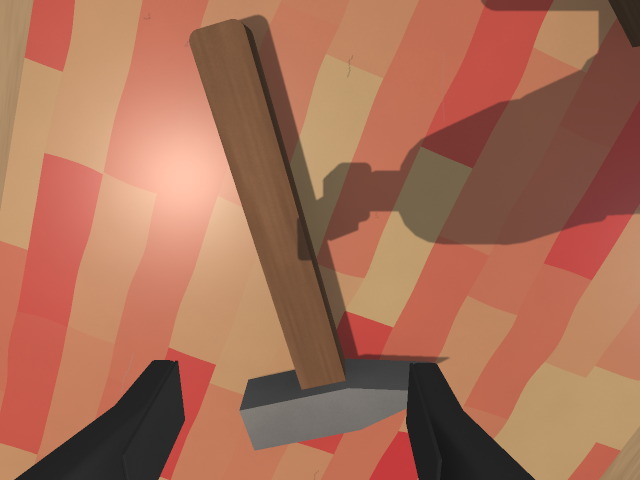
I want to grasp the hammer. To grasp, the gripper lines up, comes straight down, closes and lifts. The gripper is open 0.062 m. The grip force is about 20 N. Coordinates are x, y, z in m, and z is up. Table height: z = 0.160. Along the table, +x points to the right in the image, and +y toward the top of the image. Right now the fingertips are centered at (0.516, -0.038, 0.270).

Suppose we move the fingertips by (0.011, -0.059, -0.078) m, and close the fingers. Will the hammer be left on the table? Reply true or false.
true

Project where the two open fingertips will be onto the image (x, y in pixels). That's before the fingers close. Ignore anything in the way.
(267, 391) and (395, 392)
